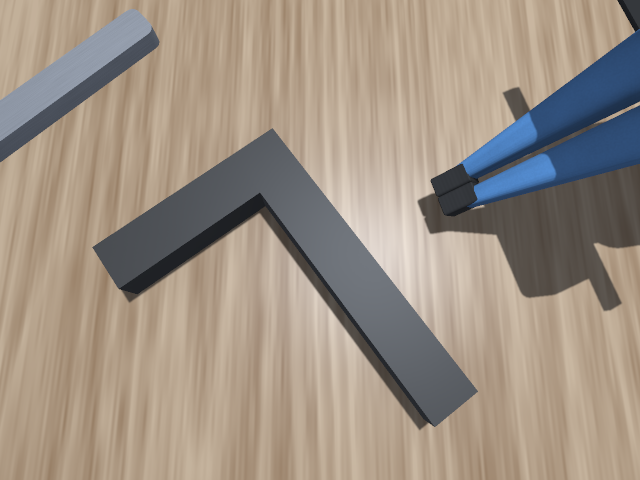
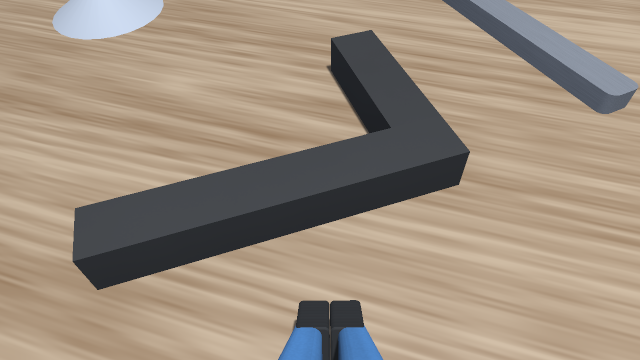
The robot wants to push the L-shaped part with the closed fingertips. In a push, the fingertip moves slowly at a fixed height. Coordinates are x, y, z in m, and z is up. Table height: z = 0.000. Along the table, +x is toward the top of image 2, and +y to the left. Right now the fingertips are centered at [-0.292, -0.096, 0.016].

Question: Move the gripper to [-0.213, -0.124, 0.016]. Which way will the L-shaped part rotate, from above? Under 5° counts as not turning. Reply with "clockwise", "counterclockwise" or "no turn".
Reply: counterclockwise

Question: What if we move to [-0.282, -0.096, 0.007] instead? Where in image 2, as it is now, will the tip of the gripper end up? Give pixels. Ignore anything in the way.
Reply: [329, 304]

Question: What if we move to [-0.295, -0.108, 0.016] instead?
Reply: [369, 330]
